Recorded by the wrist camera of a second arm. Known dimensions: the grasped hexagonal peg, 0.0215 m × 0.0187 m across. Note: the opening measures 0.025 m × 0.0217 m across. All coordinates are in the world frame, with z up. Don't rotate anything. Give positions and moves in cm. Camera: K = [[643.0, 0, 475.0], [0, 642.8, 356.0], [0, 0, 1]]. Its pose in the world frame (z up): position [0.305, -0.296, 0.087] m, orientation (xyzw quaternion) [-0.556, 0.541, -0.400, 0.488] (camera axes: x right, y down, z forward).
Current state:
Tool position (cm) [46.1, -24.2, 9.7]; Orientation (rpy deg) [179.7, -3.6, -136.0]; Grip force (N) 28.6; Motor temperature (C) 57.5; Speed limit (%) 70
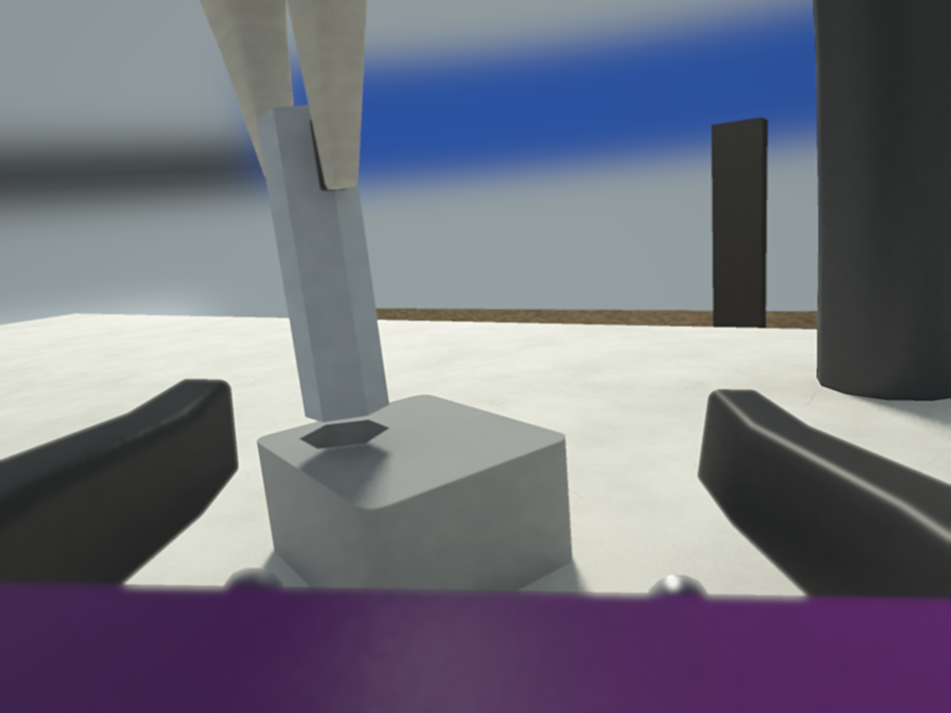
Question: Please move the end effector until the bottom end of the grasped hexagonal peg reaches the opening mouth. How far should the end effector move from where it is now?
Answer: [1.1, 0.5, -1.0]
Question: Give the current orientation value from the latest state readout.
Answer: [179.7, -3.6, -136.0]
